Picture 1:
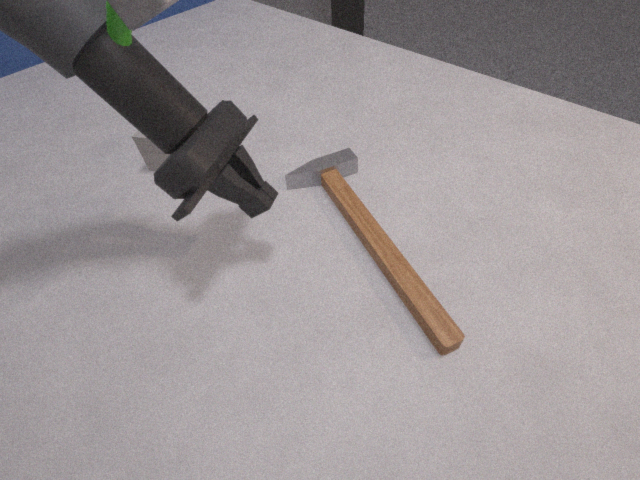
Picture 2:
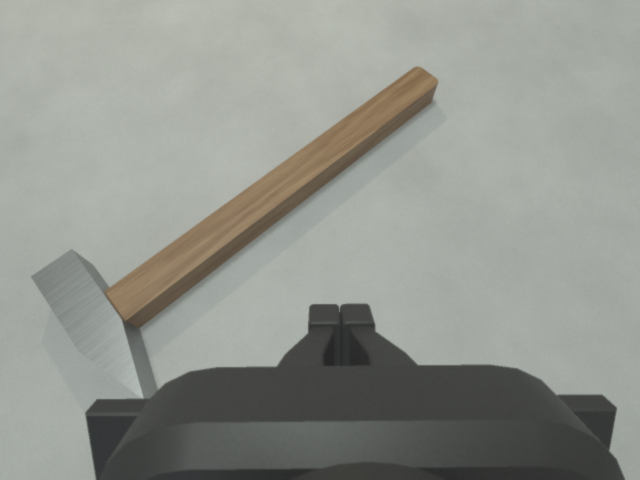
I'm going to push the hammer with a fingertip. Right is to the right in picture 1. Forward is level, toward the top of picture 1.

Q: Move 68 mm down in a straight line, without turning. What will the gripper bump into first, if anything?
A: The table
